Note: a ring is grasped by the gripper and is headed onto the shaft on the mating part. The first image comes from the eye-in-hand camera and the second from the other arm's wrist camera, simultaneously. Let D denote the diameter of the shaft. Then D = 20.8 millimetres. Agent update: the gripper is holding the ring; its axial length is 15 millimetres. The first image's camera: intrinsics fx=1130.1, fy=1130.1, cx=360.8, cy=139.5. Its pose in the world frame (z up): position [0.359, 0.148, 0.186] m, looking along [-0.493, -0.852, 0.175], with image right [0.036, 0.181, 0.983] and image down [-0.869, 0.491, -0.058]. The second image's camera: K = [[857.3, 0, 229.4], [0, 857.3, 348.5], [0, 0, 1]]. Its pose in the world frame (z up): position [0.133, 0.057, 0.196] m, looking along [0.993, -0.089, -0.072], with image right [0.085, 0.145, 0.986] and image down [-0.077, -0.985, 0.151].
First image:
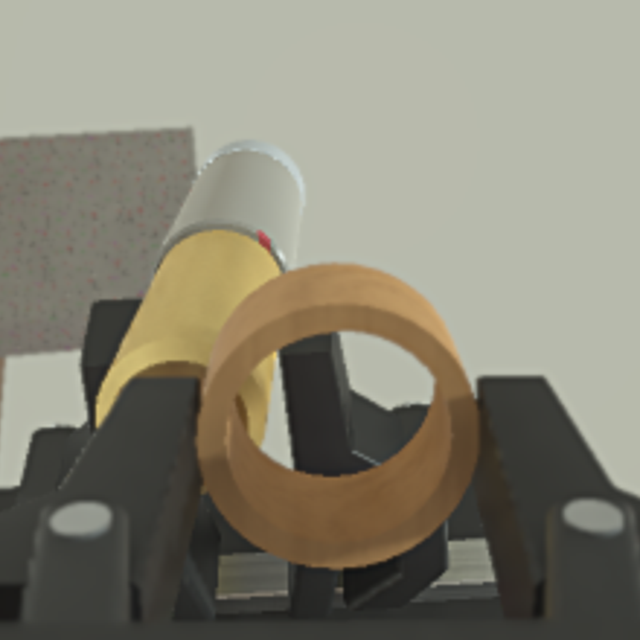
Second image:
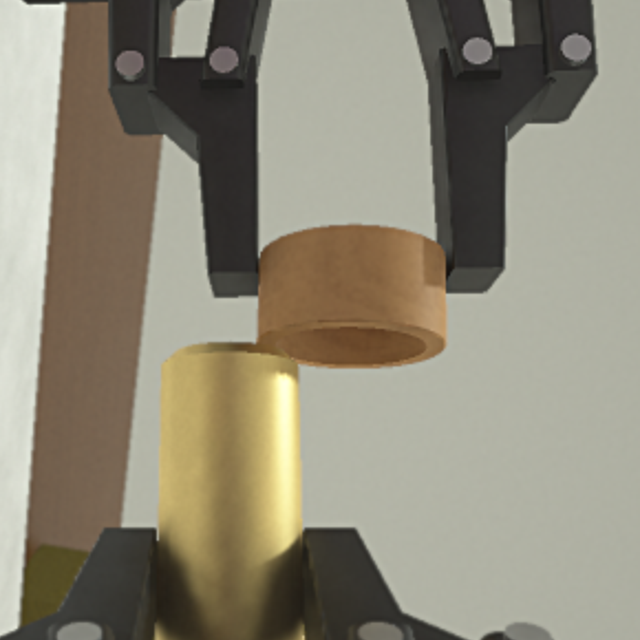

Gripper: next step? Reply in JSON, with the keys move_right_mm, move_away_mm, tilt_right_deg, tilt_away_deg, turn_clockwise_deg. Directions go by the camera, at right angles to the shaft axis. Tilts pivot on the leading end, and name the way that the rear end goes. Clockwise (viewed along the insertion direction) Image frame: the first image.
{"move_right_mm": -17.3, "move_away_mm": 9.4, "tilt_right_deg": -2, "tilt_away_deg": 2, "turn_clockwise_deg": 0}

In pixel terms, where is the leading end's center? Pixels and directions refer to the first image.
(334, 383)

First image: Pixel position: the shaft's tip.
(179, 425)

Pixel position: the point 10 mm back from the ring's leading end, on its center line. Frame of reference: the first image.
(337, 419)

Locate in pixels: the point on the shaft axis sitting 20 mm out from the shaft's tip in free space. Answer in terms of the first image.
(152, 514)

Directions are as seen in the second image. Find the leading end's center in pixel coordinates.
(350, 347)

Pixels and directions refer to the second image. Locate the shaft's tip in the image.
(229, 354)

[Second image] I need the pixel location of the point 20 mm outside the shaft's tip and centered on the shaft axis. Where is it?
(229, 230)

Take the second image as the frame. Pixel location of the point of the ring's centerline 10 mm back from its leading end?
(350, 287)

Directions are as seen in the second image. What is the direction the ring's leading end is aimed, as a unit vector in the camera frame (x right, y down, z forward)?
[-0.04, 0.97, -0.25]

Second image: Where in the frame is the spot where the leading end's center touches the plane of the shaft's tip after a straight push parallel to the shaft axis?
(350, 362)

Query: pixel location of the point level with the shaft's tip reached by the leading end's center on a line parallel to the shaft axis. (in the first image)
(334, 375)

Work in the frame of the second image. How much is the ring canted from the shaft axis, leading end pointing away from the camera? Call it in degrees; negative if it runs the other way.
-1
